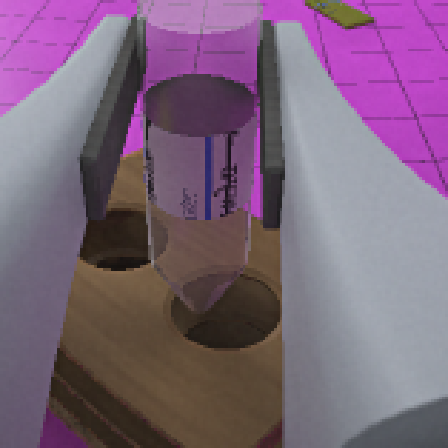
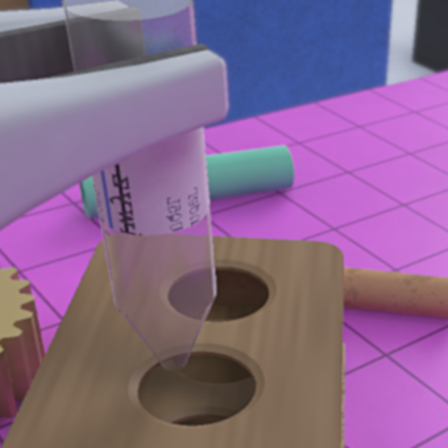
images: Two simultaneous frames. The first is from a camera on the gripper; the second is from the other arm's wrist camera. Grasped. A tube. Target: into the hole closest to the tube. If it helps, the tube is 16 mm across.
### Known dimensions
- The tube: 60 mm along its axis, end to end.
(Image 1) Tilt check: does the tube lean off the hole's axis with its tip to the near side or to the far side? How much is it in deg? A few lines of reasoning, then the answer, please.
If it were straight, the tube would be seen about 41° from end-on
It's seen about 38° from end-on
Its rear end leans 41 - 38 = 3° to the near side, so its tip points to the far side
Answer: far side, 3°
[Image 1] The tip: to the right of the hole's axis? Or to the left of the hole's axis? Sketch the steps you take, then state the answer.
Tip at [199, 304], hole at [226, 306]
Gap along the axis ≈ 2.1 mm
Pushed straight in, it lands at [199, 311]
Its miss has a component of 26.8 px left
Scale that way ≈ 5.66 px/mm
Offset = 26.8 / 5.66 = 4.7 mm
Answer: left
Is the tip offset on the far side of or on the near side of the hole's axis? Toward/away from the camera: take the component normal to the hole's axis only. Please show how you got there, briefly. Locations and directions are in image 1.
Image 1: tip at [199, 304], hole at [226, 306]
Image 2: tip at [174, 362], hole at [197, 383]
Let g be the gap along the axis, d the offset away from image 1's camera, and s the offset to the right in image 1
s ≈ -4.7 mm
In image 1 it looks 0.2 mm out along the axis: 0.65 g + 0.76 d + 0.02 s = 0.2
In image 2 it looks -3.6 mm across the axis (right is positive): 0.85 d + 0.52 s = -3.6
Solving: g = 2.0 mm, d = -1.4 mm
Answer: near side
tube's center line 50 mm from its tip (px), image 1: [199, 71]
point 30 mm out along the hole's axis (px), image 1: [228, 183]
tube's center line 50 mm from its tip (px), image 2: [137, 75]
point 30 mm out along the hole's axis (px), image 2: [186, 225]
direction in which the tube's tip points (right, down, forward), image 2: [-0.04, 0.79, 0.61]
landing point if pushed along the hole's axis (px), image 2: [174, 372]
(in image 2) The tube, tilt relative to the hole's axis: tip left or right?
right
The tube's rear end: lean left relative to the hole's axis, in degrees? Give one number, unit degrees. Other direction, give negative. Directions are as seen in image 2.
2
